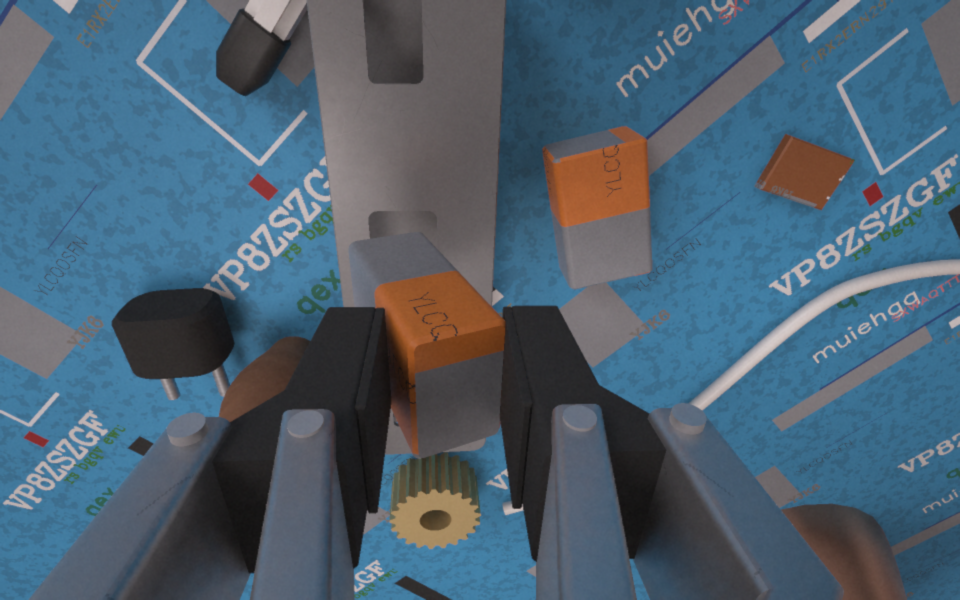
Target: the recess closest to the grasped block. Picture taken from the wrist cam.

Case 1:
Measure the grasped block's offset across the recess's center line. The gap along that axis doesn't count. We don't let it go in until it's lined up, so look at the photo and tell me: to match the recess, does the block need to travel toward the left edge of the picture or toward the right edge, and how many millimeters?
Toward the right edge, 3 mm

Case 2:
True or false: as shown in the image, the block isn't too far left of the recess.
False

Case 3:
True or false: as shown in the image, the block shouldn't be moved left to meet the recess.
True

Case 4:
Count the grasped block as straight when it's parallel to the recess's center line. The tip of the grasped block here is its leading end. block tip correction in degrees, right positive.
20

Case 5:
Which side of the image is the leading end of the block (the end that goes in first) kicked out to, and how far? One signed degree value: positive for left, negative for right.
20°

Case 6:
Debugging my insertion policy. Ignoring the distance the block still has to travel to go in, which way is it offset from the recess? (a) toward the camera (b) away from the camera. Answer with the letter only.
a
